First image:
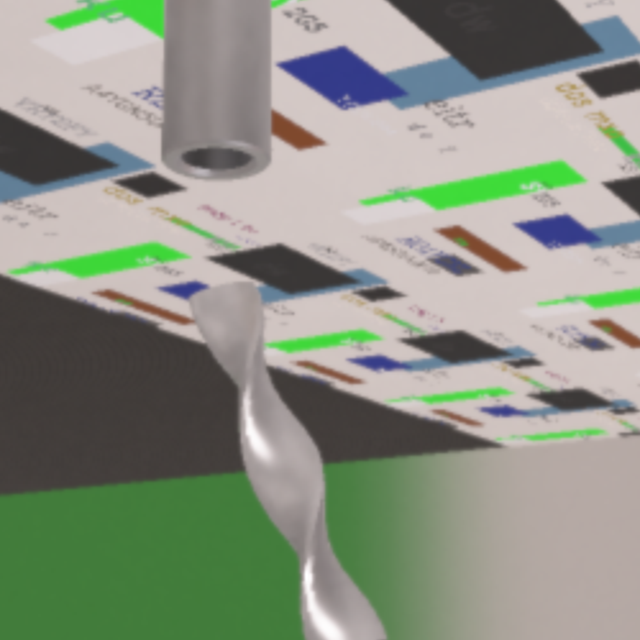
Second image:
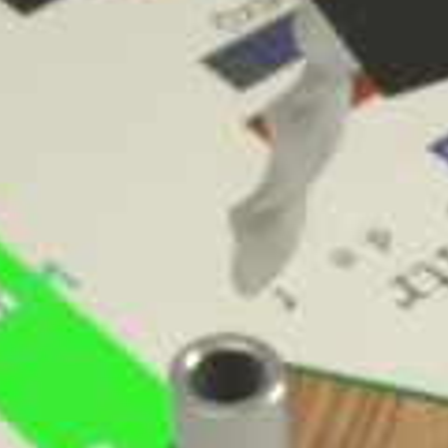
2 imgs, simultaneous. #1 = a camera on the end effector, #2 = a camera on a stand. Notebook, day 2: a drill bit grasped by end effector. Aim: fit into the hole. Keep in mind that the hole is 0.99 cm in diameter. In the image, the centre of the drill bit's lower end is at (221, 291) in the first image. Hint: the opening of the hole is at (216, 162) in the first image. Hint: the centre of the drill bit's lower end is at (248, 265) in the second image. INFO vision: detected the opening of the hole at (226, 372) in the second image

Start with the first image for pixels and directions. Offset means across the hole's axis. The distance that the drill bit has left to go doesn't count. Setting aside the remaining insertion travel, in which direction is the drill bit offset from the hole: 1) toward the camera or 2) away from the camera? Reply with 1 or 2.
1
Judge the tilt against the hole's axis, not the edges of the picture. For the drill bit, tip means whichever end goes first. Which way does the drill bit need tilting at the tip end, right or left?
Right
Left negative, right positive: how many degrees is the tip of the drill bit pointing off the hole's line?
-18°
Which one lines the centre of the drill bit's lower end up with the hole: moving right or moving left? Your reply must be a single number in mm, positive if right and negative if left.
-0.9
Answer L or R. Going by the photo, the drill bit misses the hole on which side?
R
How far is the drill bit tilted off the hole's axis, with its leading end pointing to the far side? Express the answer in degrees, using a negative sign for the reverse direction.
12
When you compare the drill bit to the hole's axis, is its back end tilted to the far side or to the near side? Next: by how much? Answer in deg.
12° to the near side
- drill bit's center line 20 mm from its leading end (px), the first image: (269, 424)
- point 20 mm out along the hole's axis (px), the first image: (215, 301)
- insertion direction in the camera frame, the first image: [-0.01, -0.97, 0.25]
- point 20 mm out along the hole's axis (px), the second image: (218, 261)
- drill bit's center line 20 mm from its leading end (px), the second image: (279, 184)
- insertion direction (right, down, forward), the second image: [-0.07, 0.66, 0.75]
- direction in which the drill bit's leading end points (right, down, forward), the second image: [-0.31, 0.41, 0.86]
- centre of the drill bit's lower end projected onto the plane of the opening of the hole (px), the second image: (255, 374)
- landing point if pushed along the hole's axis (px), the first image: (222, 153)
